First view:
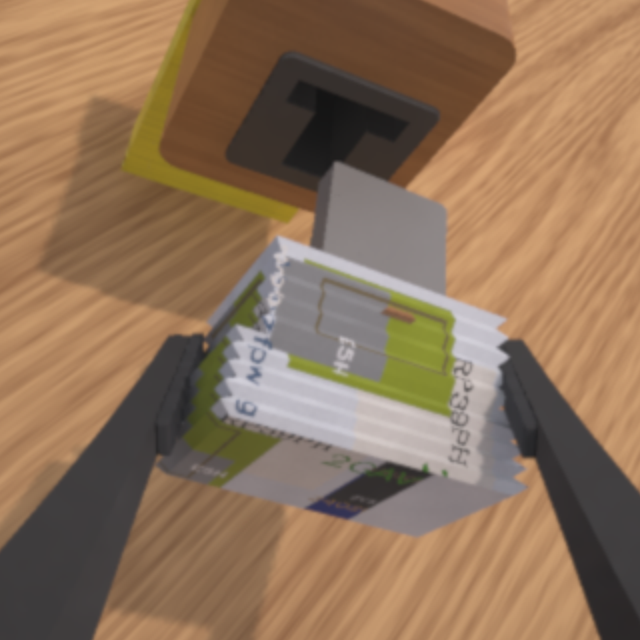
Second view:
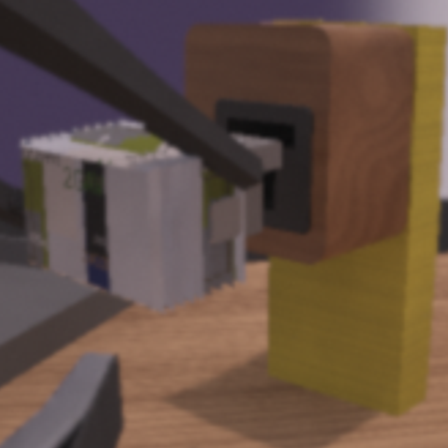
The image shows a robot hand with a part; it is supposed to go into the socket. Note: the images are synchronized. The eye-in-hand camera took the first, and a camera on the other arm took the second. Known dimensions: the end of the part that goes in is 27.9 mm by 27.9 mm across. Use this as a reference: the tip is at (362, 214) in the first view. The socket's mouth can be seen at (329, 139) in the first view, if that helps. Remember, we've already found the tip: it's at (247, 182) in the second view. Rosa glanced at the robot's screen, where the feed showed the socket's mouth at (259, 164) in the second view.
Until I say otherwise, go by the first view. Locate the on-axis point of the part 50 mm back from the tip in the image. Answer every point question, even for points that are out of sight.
(341, 426)
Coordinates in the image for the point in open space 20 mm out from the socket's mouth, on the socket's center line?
(324, 204)
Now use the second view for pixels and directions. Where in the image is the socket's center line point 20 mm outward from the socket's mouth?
(216, 172)
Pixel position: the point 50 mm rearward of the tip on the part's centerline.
(114, 213)
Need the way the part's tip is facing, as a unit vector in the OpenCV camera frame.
[0.64, -0.20, 0.74]
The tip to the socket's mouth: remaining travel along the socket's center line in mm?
17.5 mm
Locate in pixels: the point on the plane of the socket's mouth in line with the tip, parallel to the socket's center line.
(284, 174)
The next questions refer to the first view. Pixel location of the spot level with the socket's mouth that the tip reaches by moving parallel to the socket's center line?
(363, 157)
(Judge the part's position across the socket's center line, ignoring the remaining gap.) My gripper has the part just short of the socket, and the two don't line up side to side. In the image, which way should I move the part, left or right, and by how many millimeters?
Left, 8.5 mm
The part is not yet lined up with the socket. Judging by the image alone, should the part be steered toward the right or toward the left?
Toward the left
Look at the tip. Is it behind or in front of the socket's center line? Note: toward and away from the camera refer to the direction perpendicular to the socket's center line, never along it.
behind
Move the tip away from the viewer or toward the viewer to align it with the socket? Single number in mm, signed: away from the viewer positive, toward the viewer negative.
-6.0
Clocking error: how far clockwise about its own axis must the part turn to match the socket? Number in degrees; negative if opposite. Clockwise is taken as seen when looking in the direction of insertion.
-1
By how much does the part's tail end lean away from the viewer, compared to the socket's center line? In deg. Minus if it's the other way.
1
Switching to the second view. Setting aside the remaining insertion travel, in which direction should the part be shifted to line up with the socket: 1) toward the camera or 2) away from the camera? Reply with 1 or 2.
2
